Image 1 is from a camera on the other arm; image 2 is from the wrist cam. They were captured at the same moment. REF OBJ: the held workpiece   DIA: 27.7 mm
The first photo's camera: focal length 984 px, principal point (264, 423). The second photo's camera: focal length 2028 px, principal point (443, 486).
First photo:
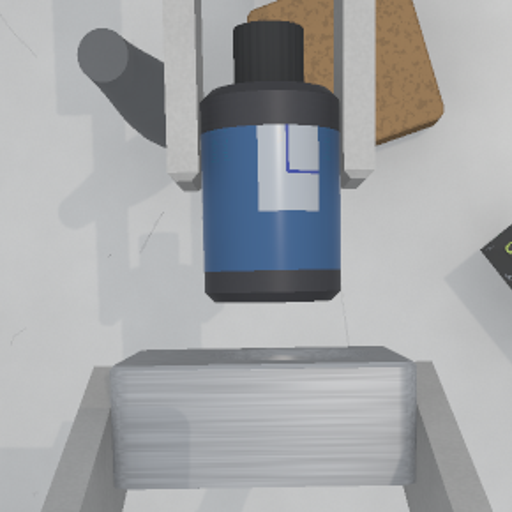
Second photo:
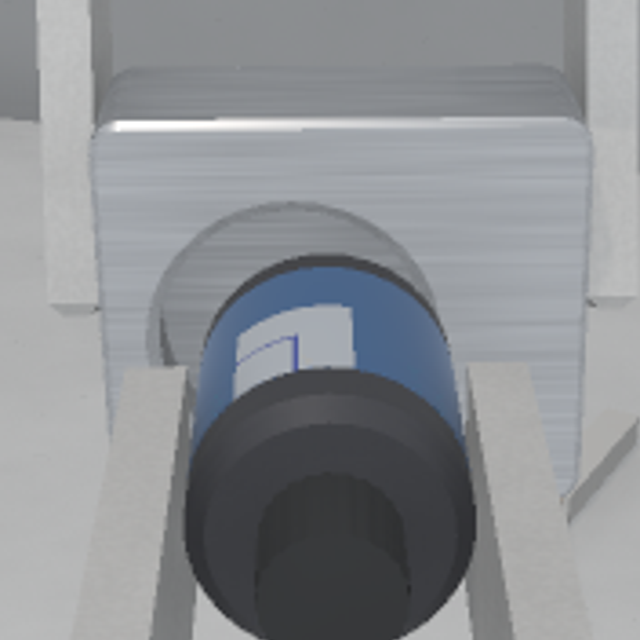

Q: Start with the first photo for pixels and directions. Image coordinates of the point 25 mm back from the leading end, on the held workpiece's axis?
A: (270, 175)
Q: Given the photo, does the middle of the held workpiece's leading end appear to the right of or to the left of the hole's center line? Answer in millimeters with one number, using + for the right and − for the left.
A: -4
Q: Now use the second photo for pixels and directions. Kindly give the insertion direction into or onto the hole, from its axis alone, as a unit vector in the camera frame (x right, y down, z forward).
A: [-0.06, -0.45, 0.89]
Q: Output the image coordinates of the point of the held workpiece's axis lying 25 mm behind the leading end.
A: (329, 464)
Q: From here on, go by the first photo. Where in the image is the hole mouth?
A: (291, 353)
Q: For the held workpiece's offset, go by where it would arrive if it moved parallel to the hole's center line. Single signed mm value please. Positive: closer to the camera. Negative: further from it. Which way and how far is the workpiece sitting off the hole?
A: 2
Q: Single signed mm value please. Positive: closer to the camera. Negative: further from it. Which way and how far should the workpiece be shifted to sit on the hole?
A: -2
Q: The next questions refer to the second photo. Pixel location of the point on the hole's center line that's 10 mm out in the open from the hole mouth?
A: (293, 378)
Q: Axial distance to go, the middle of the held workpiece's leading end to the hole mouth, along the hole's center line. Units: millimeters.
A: 11 mm
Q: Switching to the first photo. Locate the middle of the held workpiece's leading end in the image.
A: (273, 301)
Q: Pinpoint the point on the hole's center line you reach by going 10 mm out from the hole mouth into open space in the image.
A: (291, 305)
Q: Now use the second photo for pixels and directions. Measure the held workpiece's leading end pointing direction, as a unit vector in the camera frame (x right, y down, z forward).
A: [-0.06, -0.45, 0.89]
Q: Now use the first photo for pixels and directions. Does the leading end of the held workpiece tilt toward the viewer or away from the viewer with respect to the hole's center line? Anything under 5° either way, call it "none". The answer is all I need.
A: none
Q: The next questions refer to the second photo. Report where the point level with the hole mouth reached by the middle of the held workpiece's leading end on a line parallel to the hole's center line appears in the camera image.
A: (325, 327)
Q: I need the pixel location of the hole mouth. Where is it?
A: (294, 343)
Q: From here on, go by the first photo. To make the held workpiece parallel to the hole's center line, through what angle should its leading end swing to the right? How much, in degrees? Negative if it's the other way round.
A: -0.2
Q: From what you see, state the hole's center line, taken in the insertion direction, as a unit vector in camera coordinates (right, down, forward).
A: [0.02, 0.99, 0.14]
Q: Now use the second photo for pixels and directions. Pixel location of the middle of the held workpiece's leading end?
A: (326, 365)
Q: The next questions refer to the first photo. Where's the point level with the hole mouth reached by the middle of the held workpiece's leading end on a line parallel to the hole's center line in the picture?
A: (273, 354)
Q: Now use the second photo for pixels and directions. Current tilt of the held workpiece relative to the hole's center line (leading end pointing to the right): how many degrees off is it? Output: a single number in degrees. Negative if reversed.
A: -0.2
